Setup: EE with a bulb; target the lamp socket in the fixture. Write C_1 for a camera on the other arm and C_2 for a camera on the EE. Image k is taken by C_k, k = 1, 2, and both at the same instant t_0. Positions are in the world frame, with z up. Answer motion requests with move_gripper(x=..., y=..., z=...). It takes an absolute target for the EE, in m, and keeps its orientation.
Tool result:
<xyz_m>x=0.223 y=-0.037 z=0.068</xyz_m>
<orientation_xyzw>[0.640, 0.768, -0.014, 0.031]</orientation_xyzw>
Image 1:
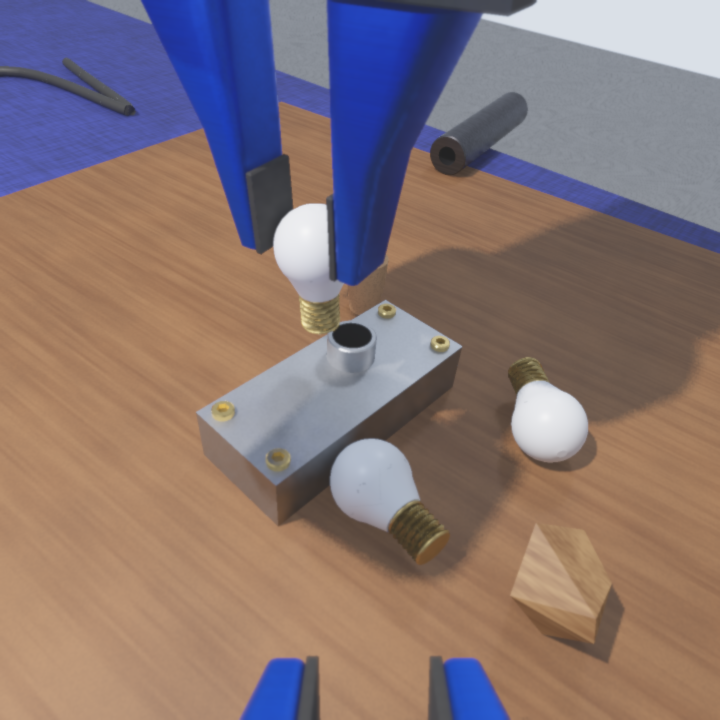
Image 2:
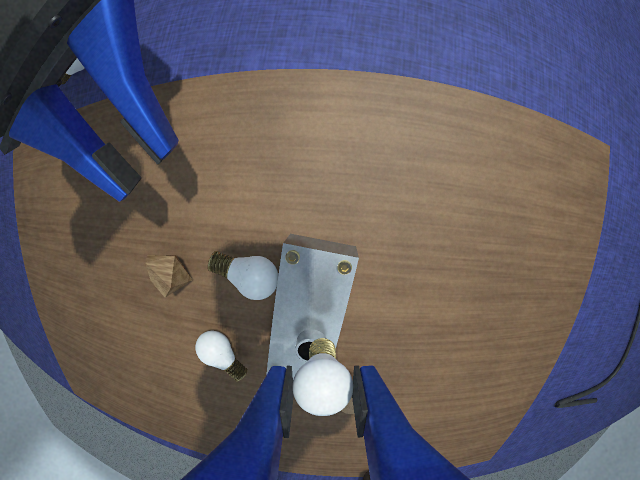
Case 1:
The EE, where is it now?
x=0.223 y=-0.037 z=0.068
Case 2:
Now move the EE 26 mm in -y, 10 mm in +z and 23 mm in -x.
move_gripper(x=0.200, y=-0.063, z=0.078)
